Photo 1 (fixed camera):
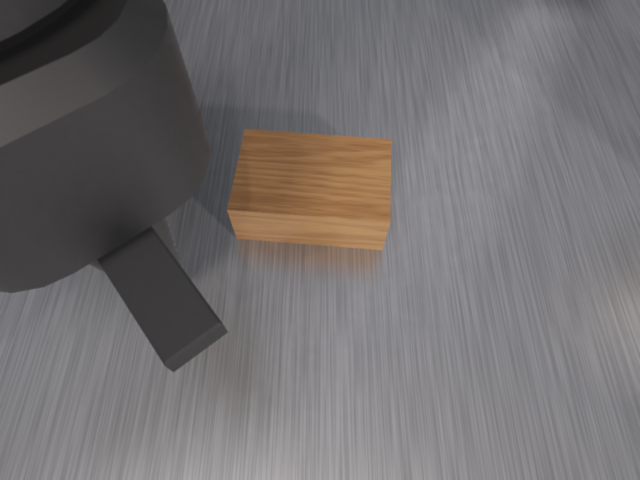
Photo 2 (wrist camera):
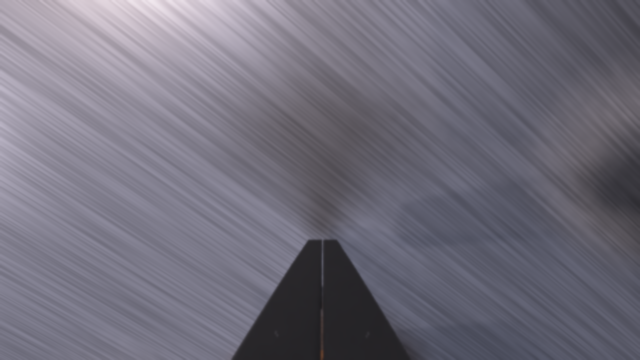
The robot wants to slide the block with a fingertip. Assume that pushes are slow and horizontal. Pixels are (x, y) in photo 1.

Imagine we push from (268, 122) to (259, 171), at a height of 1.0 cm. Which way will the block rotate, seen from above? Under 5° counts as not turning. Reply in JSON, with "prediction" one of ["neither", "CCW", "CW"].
{"prediction": "CCW"}
